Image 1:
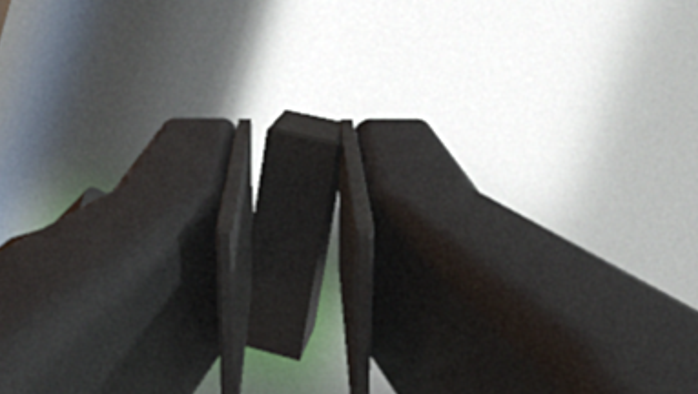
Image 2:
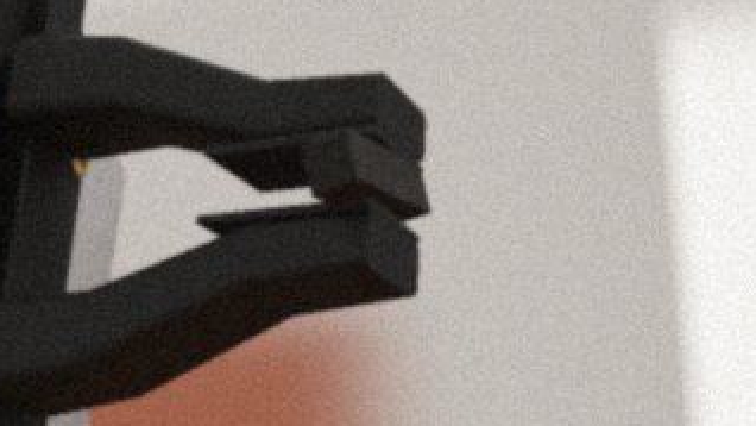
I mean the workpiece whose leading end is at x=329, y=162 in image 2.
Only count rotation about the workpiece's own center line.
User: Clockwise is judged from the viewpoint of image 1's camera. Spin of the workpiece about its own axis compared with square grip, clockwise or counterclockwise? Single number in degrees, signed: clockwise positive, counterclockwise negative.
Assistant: 13.3
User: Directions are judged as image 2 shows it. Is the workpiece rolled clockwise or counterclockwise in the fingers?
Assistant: counterclockwise
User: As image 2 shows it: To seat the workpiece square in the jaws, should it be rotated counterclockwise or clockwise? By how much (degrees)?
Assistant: 13.3° clockwise
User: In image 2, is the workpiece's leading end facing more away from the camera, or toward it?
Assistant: toward
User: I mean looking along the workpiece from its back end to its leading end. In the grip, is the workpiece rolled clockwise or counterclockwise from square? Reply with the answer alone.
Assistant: clockwise
